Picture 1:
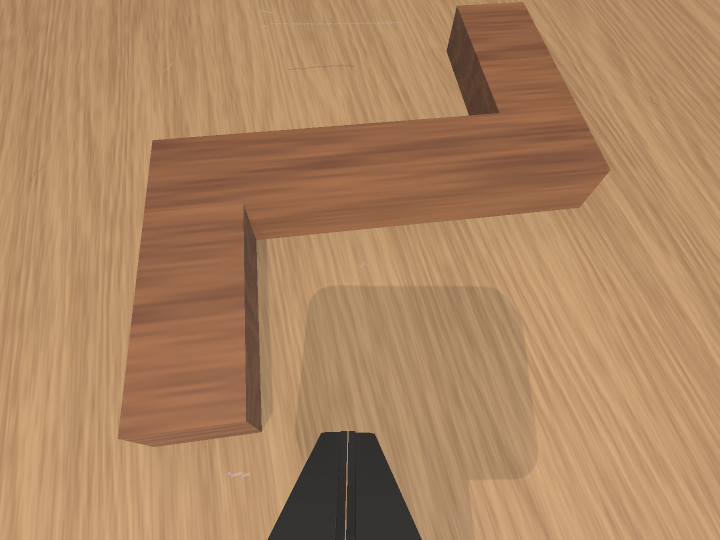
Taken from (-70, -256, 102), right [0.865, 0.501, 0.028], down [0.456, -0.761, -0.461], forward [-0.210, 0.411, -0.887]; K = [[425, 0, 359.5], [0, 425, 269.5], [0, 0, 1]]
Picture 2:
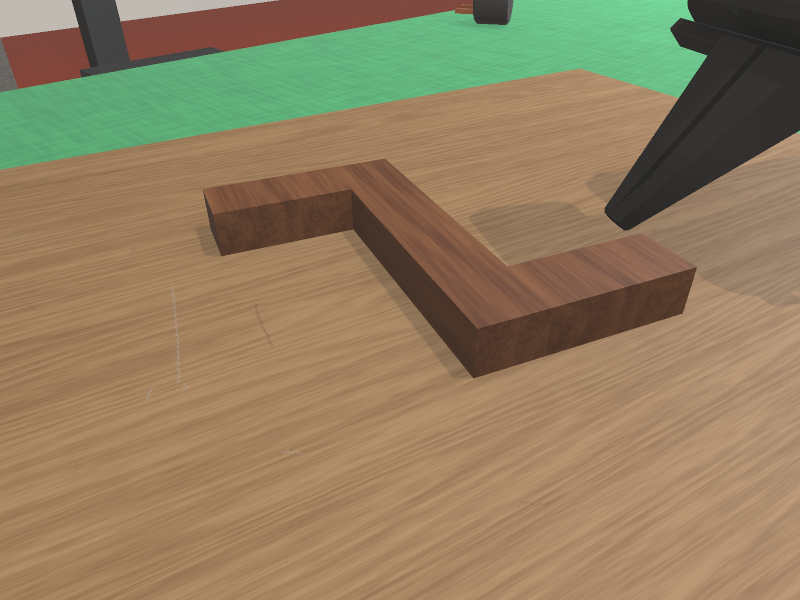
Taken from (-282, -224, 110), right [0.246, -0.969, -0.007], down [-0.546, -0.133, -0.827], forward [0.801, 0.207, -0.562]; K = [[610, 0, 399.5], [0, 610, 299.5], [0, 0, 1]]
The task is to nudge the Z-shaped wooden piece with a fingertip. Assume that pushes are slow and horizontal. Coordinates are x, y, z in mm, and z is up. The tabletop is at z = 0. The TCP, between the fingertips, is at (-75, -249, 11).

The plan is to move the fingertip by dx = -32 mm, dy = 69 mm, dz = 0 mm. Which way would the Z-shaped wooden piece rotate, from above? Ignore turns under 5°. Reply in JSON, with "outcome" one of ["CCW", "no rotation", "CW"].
{"outcome": "no rotation"}
